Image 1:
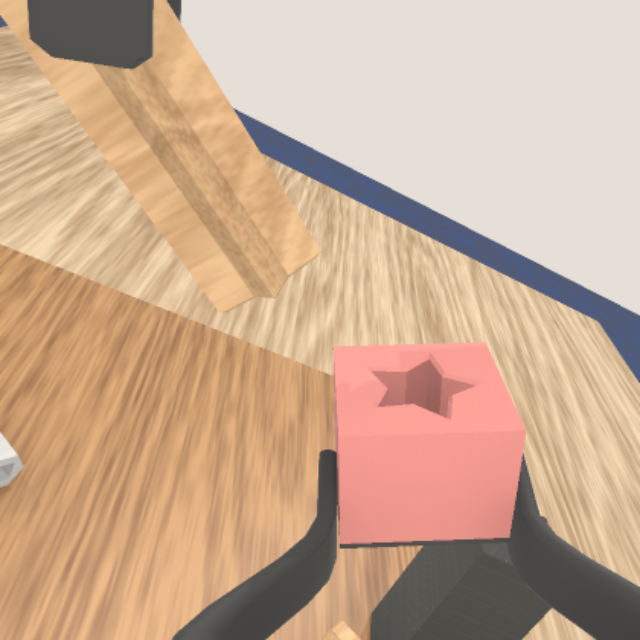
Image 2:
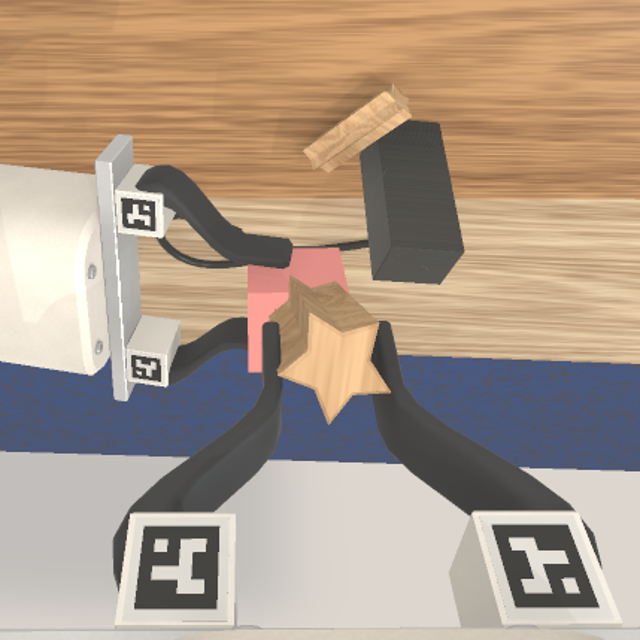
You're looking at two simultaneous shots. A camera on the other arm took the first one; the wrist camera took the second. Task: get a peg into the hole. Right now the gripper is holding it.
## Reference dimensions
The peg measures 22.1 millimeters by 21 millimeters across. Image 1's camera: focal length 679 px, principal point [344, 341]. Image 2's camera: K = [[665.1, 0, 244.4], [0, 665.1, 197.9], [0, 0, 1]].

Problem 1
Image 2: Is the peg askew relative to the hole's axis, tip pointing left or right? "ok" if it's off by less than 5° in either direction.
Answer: ok

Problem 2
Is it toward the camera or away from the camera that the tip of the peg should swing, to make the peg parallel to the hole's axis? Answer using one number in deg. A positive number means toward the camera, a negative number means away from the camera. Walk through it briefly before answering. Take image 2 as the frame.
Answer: If it were straight, the peg would be seen about 38° from end-on
It's seen about 10° from end-on
Its tail end leans 38 - 10 = 28° toward the camera, so its tip points away from the camera
Answer: 28

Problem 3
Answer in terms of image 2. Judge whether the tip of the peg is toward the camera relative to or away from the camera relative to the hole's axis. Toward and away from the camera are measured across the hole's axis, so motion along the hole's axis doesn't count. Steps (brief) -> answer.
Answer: Image 2: tip at [307, 309], hole at [296, 333]
Image 1: tip at [270, 279], hole at [420, 384]
Let g be the gap along the axis, d the offset away from image 2's camera, and s the offset to the right in image 2
s ≈ 4.3 mm
In image 2 it looks -6.8 mm out along the axis: 0.64 g + 0.77 d - 0.01 s = -6.8
In image 1 it looks -29.3 mm across the axis (right is positive): 0.96 d - 0.29 s = -29.3
Solving: g = 24.6 mm, d = -29.2 mm
Answer: Toward

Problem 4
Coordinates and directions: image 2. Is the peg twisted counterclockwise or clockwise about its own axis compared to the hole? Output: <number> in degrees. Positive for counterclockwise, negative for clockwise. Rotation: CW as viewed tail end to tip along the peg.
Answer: -9

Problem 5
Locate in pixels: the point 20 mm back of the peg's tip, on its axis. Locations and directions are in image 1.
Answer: [210, 189]

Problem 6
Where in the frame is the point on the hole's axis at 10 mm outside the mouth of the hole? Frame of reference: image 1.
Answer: [422, 342]

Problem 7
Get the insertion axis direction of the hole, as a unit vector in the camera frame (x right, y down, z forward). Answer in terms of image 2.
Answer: [0.00, -0.47, 0.88]

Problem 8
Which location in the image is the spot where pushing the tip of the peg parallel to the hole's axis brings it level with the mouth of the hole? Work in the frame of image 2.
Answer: [301, 262]

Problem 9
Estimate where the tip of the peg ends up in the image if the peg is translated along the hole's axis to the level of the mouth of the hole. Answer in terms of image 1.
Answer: [277, 386]
